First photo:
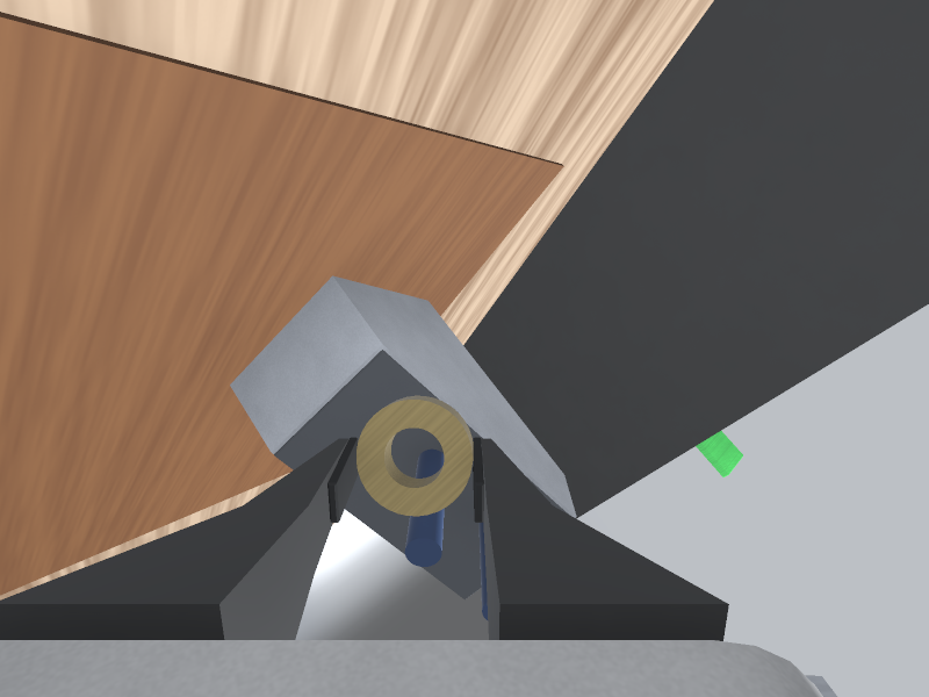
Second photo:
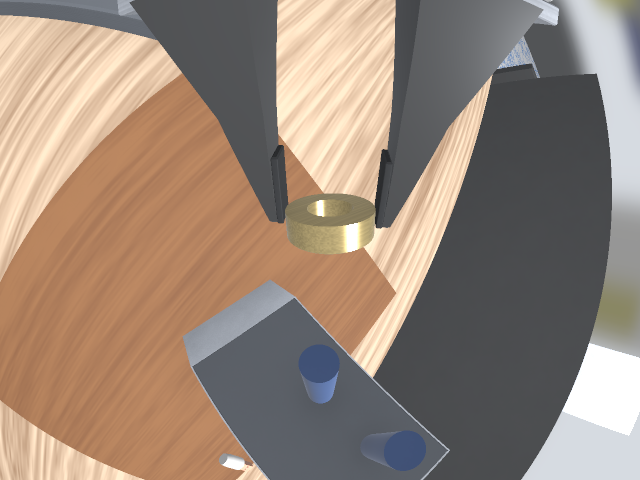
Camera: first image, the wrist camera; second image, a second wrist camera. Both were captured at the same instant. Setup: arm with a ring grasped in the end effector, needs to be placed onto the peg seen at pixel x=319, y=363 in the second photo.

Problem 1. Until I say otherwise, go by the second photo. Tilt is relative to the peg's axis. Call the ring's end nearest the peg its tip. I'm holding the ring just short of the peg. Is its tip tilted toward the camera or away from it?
Toward the camera.

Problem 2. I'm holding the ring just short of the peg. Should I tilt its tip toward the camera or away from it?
Away from the camera.

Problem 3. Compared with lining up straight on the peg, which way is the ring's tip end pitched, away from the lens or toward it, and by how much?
Toward the lens, 21°

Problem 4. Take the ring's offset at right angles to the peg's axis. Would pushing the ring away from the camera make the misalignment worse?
Yes

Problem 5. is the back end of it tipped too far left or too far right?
left

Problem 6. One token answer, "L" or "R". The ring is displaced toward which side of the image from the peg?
R

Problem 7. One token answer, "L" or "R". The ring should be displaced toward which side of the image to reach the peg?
L
